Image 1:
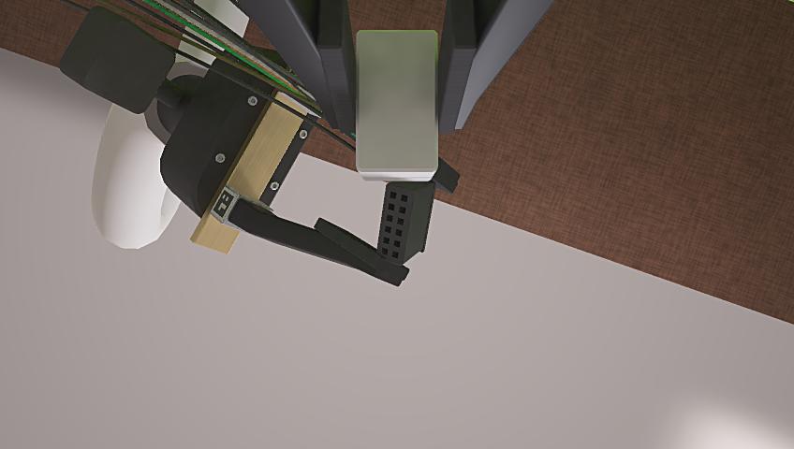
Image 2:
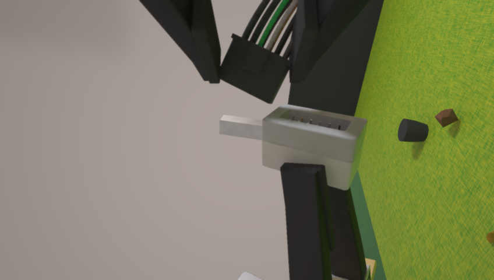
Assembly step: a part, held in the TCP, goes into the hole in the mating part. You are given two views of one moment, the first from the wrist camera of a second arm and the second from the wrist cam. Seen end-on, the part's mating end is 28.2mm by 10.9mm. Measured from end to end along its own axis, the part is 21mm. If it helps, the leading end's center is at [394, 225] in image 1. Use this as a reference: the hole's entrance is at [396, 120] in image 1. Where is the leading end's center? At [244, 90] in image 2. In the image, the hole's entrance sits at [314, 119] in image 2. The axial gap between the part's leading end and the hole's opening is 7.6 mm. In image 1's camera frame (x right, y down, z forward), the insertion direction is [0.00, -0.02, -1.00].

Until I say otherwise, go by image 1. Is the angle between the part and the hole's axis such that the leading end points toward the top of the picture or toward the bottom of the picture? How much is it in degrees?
15.5 degrees down
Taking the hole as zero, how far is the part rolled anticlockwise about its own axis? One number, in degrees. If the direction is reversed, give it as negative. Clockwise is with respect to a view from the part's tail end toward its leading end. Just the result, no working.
+13.1
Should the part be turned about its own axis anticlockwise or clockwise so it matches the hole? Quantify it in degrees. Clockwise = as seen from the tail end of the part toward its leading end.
13.1 degrees clockwise
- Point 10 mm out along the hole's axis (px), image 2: [316, 97]
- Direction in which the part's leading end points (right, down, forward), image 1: [-0.42, 0.25, -0.87]
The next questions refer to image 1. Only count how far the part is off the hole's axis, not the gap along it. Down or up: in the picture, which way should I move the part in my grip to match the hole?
up
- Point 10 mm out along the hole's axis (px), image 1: [396, 127]
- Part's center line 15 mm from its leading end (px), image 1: [411, 215]
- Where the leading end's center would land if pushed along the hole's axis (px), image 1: [394, 225]
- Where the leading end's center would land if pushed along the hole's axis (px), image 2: [244, 106]
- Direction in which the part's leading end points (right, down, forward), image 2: [-0.44, 0.88, 0.20]
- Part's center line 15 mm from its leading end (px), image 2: [258, 61]
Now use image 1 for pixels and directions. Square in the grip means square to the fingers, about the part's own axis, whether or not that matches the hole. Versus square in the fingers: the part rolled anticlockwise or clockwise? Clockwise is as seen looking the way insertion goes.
Clockwise
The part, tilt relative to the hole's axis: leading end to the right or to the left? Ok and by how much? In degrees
24.9 degrees left
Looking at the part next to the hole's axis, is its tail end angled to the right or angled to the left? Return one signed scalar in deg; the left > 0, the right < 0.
-24.9
